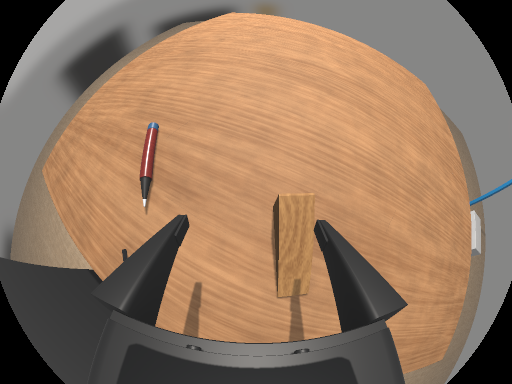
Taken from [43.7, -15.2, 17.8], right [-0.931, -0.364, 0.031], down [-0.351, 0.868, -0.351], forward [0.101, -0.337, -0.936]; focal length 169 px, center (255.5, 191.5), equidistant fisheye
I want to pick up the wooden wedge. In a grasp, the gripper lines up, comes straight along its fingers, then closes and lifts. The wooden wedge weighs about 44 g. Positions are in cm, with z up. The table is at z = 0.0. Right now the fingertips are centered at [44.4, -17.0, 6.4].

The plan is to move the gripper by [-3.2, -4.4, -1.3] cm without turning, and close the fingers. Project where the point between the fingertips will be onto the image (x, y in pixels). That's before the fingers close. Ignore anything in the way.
[307, 191]

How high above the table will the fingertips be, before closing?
5.2 cm

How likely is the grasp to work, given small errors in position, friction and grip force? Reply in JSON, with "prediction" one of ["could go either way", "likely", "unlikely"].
{"prediction": "unlikely"}
